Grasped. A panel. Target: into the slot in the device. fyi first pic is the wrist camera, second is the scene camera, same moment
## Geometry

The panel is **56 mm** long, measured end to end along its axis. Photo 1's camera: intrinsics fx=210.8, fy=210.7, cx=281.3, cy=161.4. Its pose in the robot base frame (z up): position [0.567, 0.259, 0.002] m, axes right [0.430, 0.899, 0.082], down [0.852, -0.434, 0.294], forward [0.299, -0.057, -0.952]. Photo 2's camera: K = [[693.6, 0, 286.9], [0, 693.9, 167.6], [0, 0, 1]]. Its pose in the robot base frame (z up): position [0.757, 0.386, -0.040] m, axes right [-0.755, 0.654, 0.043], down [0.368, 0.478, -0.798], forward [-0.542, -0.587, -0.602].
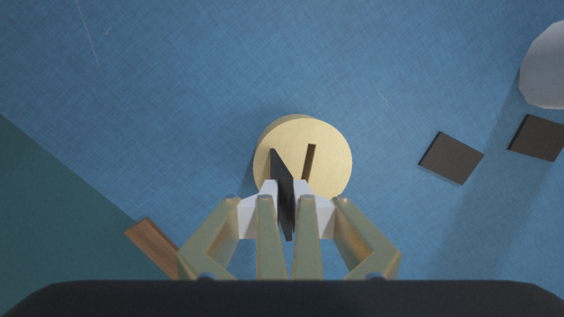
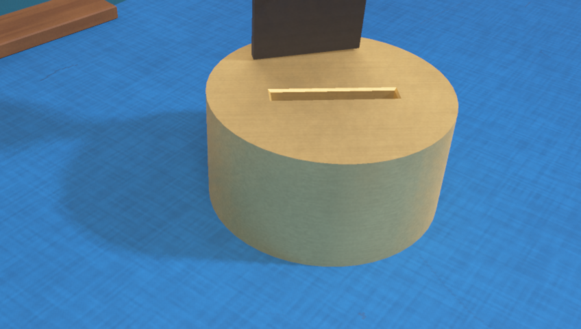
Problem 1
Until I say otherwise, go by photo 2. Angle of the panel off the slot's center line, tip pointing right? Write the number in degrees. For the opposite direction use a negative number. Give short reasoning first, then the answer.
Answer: Tip at (305, 51)
10 mm back along its center line: (308, 24)
If it were straight, that would be at (307, 22)
The difference has a component of 0.6 px right
At about 3.19 px/mm, that's 0.6 / 3.19 = 0.2 mm
Its tail end leans asin(0.2 / 10) = 1° that way, so its tip points left
Final answer: -1

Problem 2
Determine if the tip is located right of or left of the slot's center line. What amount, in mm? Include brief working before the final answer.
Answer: Tip at (305, 51), slot at (334, 93)
Gap along the axis ≈ 0.7 mm
Pushed straight in, it lands at (305, 53)
Its miss has a component of 31.8 px left
Scale that way ≈ 3.23 px/mm
Offset = 31.8 / 3.23 = 9.8 mm
Final answer: left, 9.8 mm

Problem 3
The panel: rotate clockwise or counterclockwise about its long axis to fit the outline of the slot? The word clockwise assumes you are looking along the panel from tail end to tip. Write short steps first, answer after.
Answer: Across its tip, its midline runs from (252, 57) to (357, 45)
Matched to the slot, that would run from (251, 52) to (359, 50)
So it's rolled about 9° counterclockwise
Final answer: clockwise

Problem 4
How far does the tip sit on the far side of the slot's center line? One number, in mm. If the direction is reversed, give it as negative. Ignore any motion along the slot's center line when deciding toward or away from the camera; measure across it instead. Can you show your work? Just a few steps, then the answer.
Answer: Photo 2: tip at (305, 51), slot at (334, 93)
Photo 1: tip at (272, 171), slot at (307, 168)
Let g be the gap along the axis, d the offset away from photo 2's camera, and s the offset to the right in photo 2
s ≈ -9.8 mm
In photo 2 it looks 12.7 mm out along the axis: 0.86 g + 0.51 d + 0.01 s = 12.7
In photo 1 it looks -11.2 mm out along the axis: 0.38 g - 0.72 d - 0.59 s = -11.2
Solving: g = 0.7 mm, d = 23.9 mm
Final answer: 23.9

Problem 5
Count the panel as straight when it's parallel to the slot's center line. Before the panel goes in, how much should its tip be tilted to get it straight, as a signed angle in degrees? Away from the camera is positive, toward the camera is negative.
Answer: -7°

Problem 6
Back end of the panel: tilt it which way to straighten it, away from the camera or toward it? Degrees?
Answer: Away from the camera, 7°
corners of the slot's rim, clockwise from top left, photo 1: (308, 143), (315, 145), (305, 192), (298, 191)
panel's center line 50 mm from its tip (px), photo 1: (287, 205)
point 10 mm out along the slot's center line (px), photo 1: (309, 173)
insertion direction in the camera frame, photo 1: [-0.08, -0.29, 0.95]
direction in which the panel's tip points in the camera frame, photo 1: [-0.20, -0.31, 0.93]
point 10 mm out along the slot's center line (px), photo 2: (337, 63)
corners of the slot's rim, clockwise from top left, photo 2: (270, 90), (394, 88), (398, 97), (271, 99)
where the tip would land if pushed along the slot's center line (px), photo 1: (272, 171)
